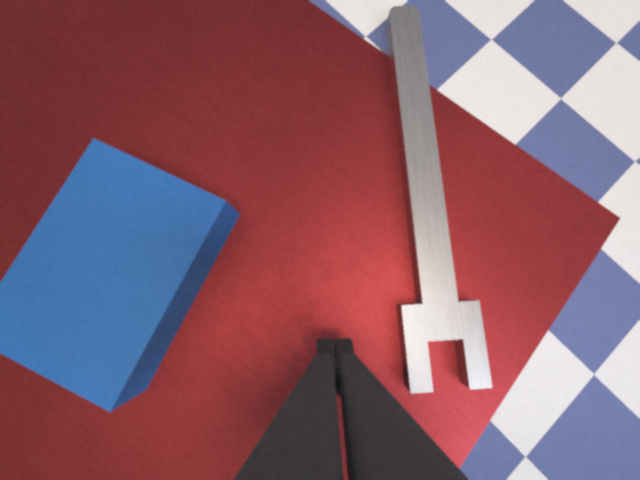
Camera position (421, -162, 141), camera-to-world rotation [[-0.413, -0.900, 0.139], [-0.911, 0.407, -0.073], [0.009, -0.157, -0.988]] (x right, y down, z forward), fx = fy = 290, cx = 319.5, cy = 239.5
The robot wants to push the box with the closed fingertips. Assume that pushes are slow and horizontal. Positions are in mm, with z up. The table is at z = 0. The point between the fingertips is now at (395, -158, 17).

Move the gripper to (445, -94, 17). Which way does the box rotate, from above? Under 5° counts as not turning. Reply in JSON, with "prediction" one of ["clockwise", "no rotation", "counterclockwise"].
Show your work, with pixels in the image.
The push goes from (334, 348) to (144, 302).
In the image, it goes mostly left.
The center of mass is at (120, 267). Projected to the push's height, it's at (112, 266).
The push's line passes below the center of mass.
Pushing left, below the center of mass, turns it clockwise.
Answer: {"prediction": "clockwise"}
